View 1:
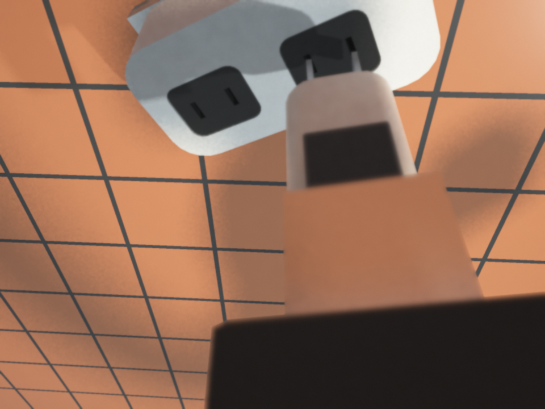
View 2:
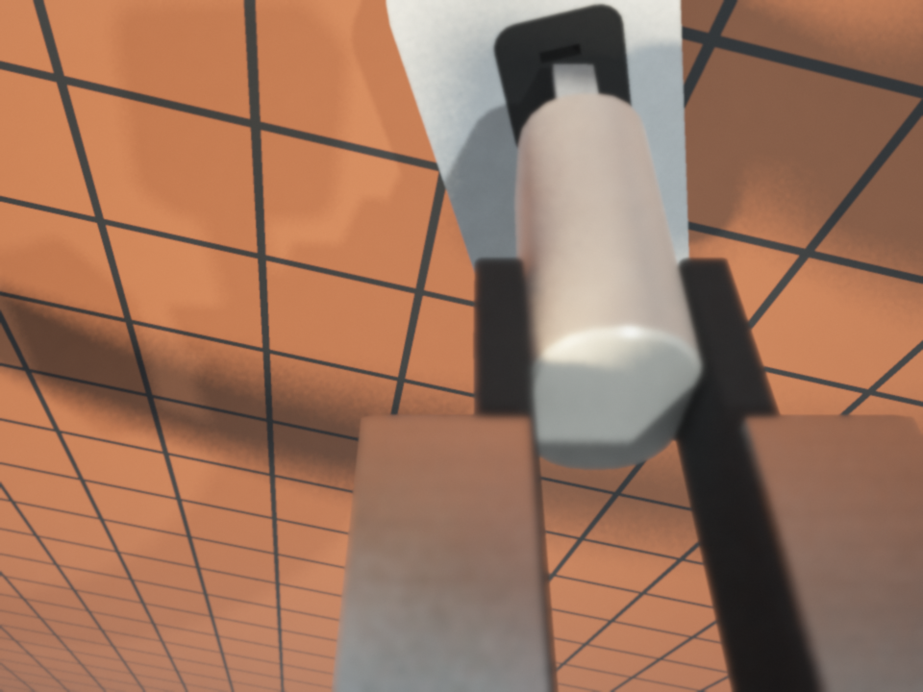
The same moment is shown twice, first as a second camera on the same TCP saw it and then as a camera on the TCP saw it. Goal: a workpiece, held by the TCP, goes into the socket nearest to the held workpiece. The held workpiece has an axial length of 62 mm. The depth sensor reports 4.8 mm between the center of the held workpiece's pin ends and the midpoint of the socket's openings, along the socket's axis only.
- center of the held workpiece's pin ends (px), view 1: (332, 65)
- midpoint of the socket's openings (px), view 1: (330, 56)
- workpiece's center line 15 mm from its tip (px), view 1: (336, 95)
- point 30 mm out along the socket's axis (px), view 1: (340, 121)
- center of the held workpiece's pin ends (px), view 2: (568, 102)
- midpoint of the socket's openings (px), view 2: (565, 87)
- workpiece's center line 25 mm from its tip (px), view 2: (580, 198)
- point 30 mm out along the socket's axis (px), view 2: (583, 198)
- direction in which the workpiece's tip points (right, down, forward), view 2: [0.02, -0.76, 0.65]
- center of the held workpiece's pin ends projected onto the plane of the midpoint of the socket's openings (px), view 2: (565, 87)
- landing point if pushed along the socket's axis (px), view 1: (330, 56)
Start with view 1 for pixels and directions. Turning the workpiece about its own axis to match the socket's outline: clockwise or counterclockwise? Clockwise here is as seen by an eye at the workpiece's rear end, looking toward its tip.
counterclockwise
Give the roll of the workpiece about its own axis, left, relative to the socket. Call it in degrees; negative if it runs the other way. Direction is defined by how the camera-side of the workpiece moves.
-14
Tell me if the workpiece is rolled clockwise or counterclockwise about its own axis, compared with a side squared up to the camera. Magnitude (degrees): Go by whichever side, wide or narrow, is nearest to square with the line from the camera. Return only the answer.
2° clockwise
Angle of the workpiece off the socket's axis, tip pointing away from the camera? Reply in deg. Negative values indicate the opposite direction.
1
